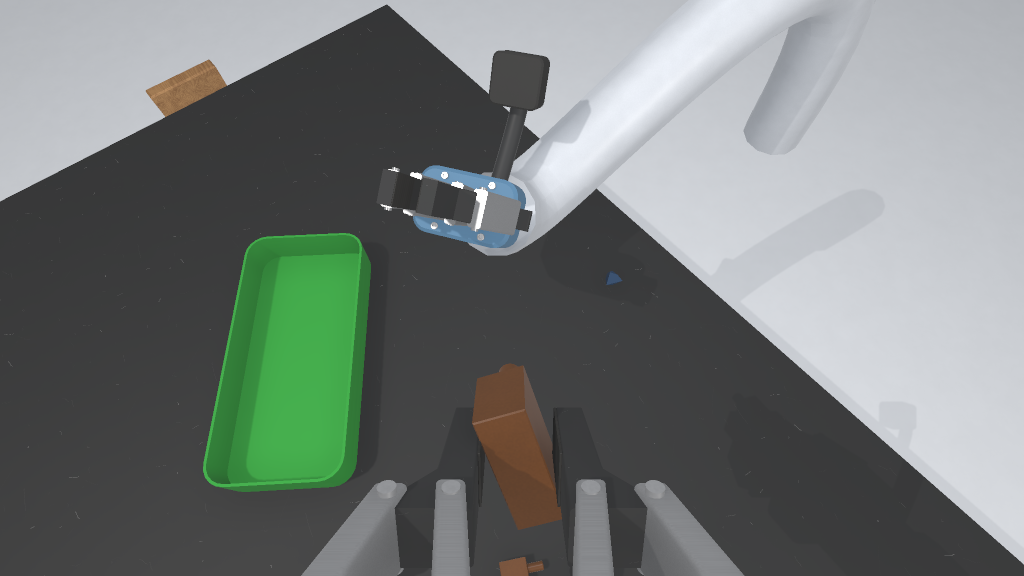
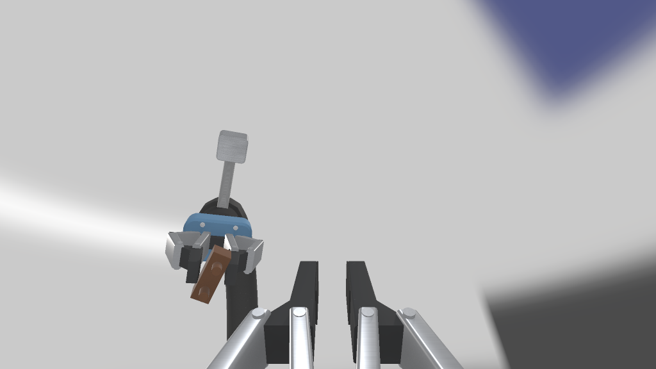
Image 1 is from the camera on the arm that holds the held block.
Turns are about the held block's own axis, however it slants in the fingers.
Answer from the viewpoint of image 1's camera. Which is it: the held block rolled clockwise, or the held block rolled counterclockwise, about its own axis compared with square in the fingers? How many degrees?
Counterclockwise, 18°
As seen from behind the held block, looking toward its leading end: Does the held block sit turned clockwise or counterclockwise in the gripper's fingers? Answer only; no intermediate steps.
Counterclockwise
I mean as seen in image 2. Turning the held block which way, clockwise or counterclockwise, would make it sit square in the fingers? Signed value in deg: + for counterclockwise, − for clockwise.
18
